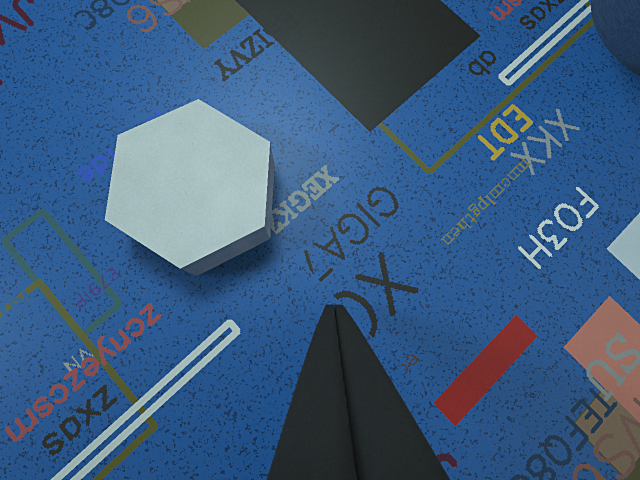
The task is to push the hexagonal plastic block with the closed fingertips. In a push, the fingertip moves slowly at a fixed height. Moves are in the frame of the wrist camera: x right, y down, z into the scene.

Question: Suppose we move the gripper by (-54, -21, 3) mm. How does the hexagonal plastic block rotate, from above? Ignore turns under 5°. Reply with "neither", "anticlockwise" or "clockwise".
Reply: clockwise

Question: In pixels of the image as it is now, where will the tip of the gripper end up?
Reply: (193, 252)

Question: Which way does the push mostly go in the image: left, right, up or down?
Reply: left

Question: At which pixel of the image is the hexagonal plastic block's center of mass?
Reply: (197, 189)

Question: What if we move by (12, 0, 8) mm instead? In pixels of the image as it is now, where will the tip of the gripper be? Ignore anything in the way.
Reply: (362, 305)
